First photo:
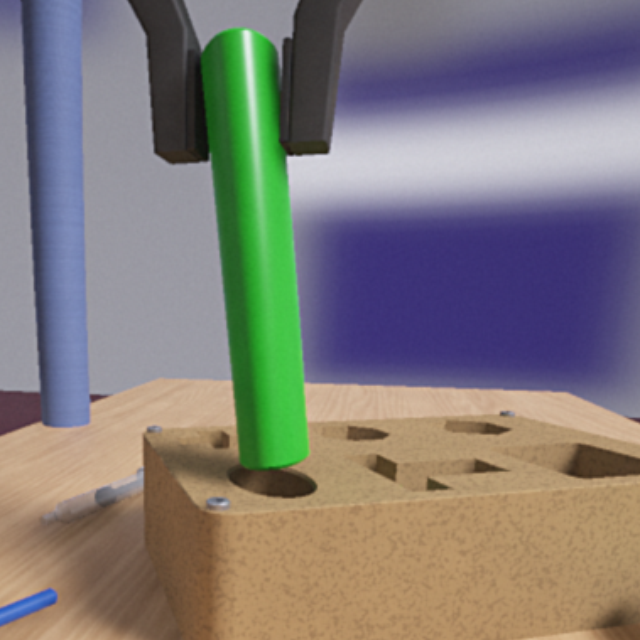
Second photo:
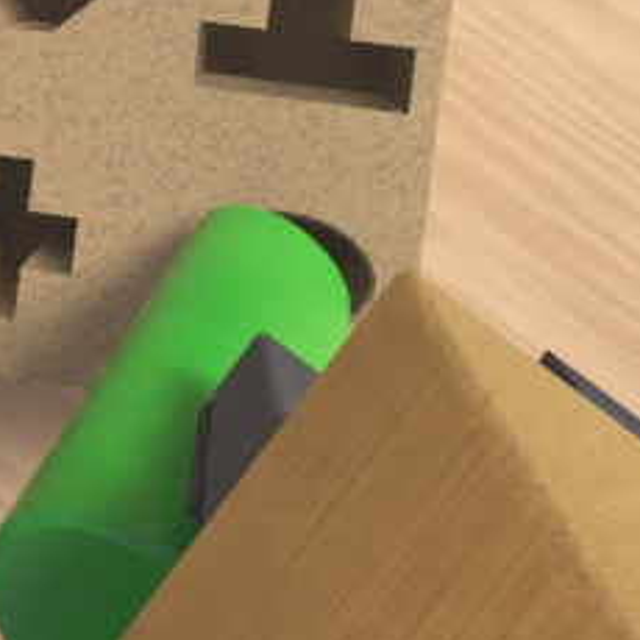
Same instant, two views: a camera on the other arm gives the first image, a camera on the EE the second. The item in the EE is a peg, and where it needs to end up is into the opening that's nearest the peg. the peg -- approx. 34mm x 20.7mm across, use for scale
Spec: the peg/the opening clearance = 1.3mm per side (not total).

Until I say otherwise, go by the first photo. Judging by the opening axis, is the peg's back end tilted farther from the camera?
Yes
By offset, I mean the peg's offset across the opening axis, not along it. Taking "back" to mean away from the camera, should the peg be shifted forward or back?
forward
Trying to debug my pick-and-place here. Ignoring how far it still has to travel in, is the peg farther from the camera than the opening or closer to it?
Farther
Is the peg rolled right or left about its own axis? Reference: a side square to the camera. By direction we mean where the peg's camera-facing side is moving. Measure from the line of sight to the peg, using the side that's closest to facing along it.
Left
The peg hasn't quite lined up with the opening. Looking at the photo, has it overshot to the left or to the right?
It has overshot to the right.
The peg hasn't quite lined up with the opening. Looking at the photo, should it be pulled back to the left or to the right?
It should be pulled back to the left.
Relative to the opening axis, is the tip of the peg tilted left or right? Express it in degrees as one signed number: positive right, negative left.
+7
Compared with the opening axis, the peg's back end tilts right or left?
Left
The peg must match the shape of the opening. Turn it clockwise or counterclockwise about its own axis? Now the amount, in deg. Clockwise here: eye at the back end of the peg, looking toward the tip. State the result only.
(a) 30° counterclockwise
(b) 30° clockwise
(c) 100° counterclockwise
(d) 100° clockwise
a
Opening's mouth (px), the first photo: (270, 478)
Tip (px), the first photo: (275, 460)
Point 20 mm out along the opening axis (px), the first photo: (272, 413)
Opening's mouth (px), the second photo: (278, 275)
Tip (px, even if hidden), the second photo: (272, 270)
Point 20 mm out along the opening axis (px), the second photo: (280, 303)
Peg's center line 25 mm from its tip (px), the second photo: (255, 317)
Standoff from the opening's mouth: 5.3 mm
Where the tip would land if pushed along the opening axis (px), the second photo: (271, 264)
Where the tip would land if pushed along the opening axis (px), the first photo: (274, 477)
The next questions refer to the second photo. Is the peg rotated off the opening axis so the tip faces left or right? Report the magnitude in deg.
7° right
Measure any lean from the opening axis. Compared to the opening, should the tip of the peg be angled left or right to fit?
Left.
